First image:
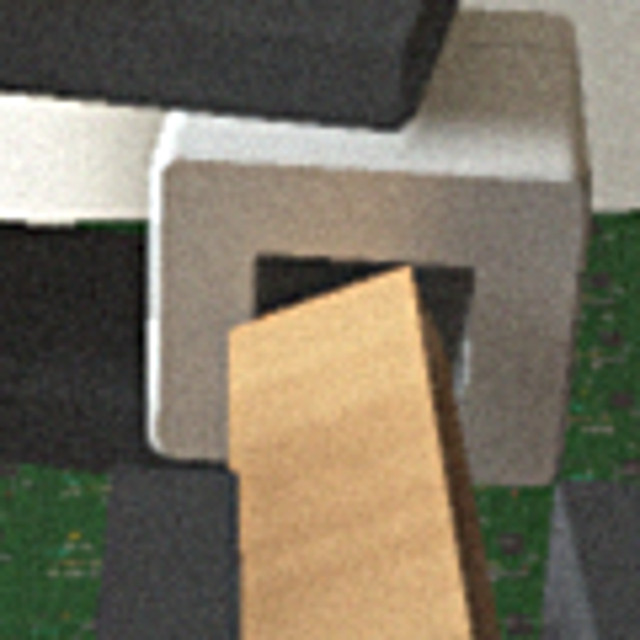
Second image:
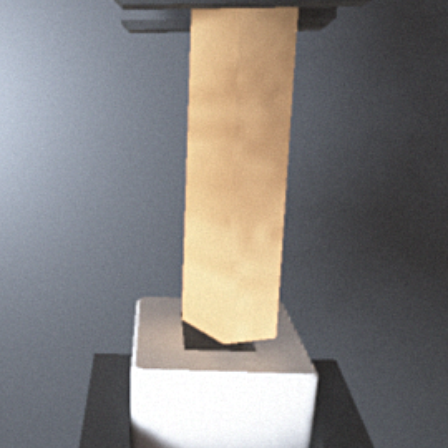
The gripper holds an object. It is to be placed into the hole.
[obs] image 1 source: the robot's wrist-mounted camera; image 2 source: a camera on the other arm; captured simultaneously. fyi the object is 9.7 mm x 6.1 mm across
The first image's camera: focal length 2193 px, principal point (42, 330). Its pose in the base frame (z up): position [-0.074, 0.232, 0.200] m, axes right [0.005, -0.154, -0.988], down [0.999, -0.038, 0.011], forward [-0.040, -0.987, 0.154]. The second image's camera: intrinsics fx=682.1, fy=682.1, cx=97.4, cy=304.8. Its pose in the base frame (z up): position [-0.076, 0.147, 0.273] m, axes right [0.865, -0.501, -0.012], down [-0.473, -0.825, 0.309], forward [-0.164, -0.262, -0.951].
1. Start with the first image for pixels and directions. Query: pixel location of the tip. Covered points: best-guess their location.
(339, 347)
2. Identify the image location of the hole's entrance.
(360, 324)
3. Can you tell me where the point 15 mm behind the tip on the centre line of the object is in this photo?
(354, 504)
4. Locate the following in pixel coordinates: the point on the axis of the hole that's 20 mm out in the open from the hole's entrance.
(337, 536)
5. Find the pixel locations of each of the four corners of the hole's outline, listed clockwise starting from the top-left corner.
(254, 252), (475, 266), (464, 396), (250, 379)
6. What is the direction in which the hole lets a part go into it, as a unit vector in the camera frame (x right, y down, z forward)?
[0.18, -0.46, 0.87]
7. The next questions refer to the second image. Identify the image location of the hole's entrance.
(216, 330)
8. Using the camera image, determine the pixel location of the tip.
(226, 327)
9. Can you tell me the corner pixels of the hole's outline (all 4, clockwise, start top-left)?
(180, 311), (243, 313), (256, 352), (184, 350)
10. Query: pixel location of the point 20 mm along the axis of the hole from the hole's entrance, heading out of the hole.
(226, 147)
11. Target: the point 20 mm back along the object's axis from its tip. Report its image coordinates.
(235, 139)
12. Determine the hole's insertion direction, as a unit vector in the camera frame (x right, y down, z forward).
[0.01, 0.94, 0.35]
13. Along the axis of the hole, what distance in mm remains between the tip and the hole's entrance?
1 mm
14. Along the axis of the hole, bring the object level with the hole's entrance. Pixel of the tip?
(226, 334)
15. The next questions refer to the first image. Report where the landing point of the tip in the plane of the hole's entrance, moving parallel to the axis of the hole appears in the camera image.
(340, 341)
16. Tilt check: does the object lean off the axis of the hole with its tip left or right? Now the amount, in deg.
6 deg left
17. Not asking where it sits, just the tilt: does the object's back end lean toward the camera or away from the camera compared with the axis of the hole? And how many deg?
0 deg
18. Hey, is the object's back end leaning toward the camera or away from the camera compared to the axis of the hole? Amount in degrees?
0 deg
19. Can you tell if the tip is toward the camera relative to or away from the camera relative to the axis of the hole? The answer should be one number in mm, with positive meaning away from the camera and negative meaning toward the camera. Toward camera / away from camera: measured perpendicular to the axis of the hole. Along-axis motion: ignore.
1
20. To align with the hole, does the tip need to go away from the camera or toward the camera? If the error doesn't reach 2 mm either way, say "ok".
ok
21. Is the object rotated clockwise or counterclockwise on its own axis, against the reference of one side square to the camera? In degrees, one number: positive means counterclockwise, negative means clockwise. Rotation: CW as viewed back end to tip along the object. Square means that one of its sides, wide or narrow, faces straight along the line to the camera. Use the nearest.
16
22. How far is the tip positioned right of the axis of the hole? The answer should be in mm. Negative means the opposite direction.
-1
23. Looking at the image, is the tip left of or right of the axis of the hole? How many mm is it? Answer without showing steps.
1 mm left
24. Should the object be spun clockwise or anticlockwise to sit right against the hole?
clockwise
